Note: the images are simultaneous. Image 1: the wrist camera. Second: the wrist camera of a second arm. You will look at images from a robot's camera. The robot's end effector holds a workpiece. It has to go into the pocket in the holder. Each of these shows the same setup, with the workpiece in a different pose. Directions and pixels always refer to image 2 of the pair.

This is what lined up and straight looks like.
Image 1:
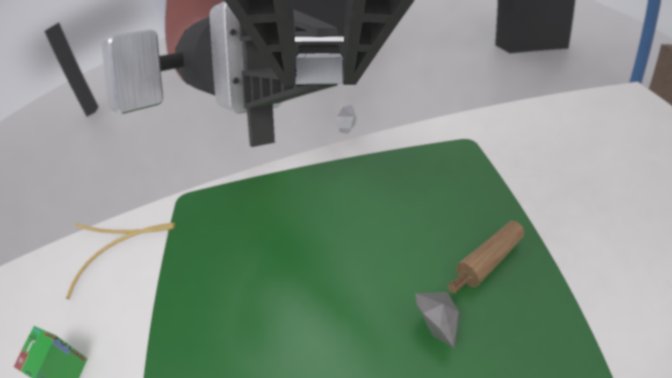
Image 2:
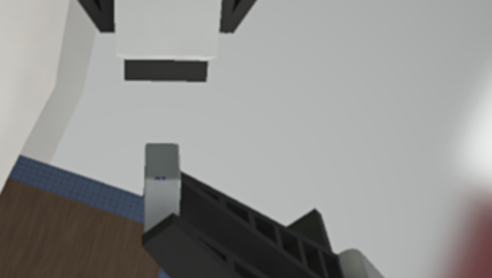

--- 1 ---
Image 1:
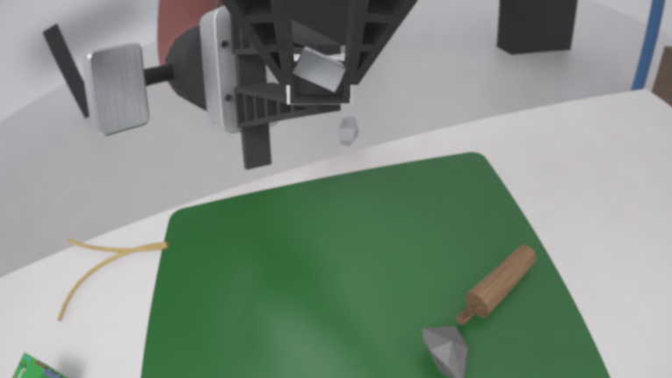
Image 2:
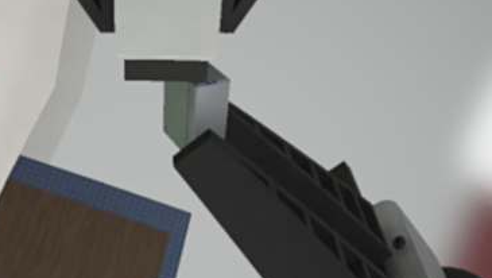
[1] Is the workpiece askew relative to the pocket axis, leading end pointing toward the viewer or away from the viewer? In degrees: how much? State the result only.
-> 0.0°
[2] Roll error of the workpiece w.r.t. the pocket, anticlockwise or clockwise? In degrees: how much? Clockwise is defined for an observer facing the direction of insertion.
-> 25.7° clockwise
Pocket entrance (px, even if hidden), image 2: [165, 58]
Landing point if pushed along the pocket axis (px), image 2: [197, 59]

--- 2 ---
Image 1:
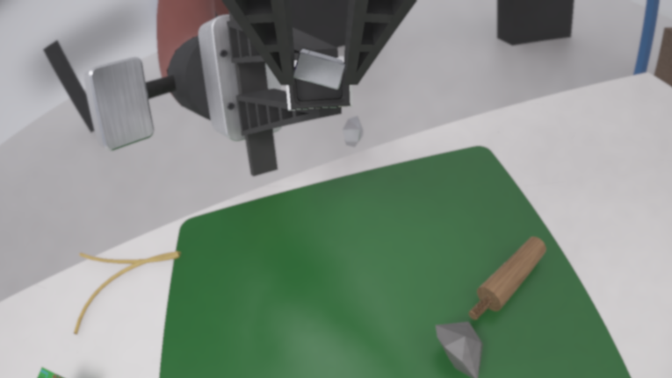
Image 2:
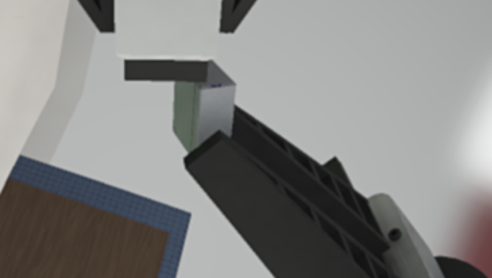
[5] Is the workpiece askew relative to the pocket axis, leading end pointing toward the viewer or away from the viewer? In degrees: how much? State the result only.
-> 0.0°
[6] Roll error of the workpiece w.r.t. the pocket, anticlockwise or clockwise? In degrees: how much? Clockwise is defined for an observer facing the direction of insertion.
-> 19.7° clockwise
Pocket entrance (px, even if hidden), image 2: [165, 58]
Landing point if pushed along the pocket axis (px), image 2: [205, 58]

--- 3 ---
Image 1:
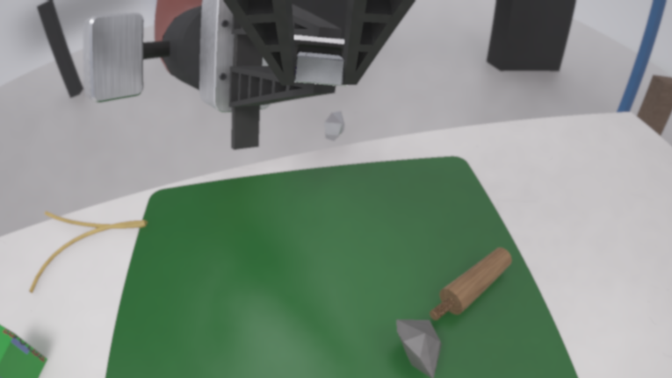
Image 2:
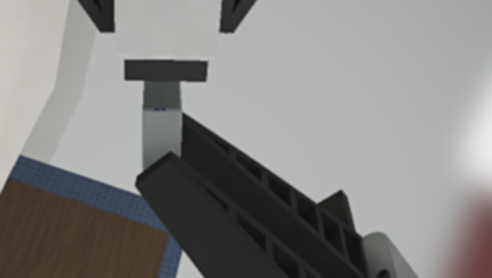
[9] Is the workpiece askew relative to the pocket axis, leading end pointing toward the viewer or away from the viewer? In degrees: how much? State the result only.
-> 0.4° away
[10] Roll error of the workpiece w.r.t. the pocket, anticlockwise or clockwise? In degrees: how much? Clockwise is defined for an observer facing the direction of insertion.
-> 0.0°
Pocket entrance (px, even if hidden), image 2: [165, 58]
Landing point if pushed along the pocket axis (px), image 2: [163, 58]

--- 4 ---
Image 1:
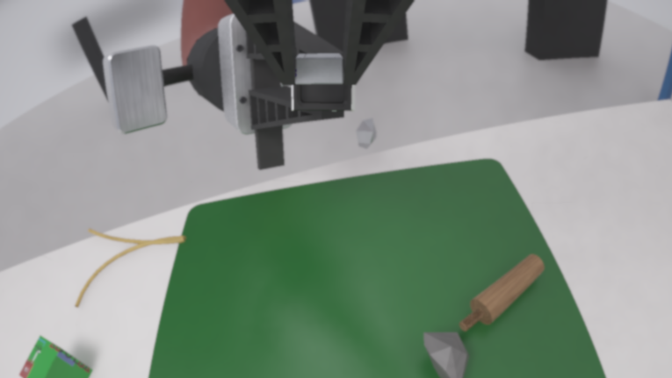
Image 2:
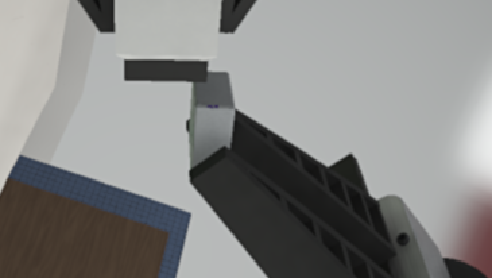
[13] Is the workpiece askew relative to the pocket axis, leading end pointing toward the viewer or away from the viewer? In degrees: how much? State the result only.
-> 4.4° toward
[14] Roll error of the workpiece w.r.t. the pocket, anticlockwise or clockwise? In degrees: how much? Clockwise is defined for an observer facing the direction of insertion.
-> 0.4° anticlockwise
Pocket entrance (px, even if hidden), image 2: [165, 58]
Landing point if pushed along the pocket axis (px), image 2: [215, 60]

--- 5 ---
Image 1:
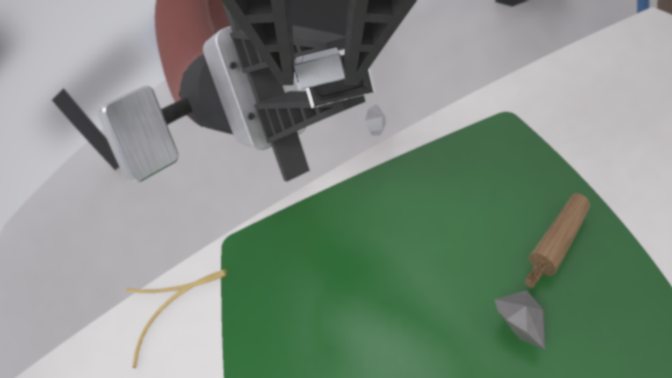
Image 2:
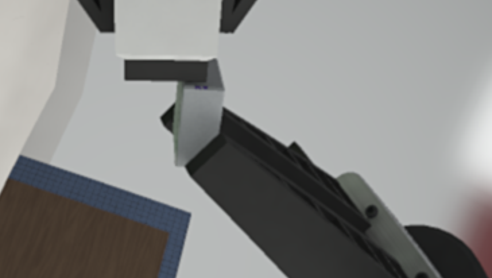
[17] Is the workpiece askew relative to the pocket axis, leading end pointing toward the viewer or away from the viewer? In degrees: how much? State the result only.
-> 0.6° away
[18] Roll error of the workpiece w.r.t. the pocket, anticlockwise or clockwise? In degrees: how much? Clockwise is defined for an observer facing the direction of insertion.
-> 0.7° clockwise
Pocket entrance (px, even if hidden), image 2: [165, 58]
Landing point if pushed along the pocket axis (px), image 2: [201, 69]
